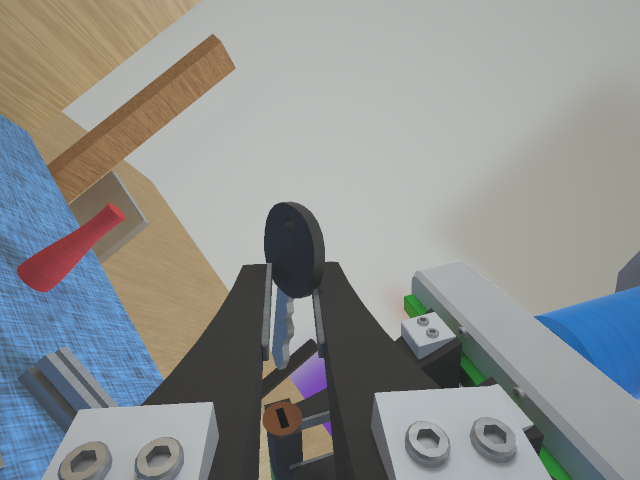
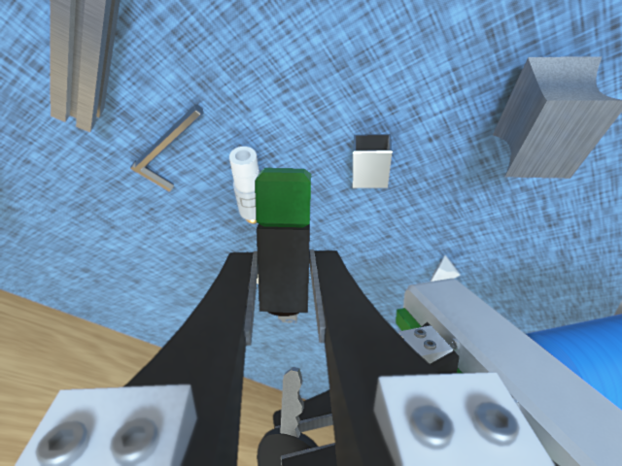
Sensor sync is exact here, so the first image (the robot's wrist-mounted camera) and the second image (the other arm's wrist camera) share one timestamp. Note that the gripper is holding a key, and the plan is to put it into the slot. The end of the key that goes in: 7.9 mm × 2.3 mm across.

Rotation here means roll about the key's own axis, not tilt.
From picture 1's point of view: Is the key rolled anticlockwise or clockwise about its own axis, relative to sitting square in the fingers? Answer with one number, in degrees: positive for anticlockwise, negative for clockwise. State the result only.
31
